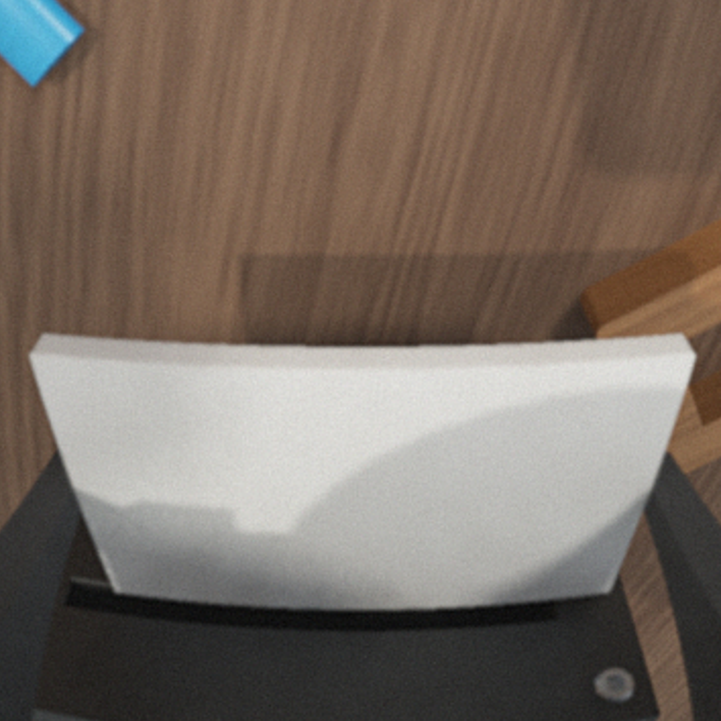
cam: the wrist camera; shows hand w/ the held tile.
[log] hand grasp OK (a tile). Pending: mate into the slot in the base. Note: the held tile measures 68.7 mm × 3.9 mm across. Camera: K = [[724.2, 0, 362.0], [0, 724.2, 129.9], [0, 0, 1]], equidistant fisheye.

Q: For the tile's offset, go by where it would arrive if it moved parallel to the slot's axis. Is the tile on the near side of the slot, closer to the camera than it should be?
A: No
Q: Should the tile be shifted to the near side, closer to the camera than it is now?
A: Yes
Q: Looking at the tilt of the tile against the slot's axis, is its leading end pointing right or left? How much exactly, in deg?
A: 0 degrees
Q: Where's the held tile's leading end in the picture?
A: (362, 598)
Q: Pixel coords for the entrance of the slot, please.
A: (304, 615)
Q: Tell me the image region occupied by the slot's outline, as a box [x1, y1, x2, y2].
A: [63, 579, 557, 618]
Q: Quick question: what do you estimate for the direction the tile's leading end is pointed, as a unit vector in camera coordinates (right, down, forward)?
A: [0.00, 0.93, 0.36]
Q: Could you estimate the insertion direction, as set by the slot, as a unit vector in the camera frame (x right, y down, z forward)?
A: [0.00, 0.93, 0.36]
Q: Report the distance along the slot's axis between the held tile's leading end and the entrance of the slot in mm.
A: 2.6 mm
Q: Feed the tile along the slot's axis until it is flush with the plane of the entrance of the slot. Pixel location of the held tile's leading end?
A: (362, 607)
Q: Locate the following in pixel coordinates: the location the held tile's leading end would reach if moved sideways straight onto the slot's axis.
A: (303, 606)
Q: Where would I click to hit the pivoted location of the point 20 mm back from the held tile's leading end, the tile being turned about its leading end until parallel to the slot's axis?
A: (362, 512)
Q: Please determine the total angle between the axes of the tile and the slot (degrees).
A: 0
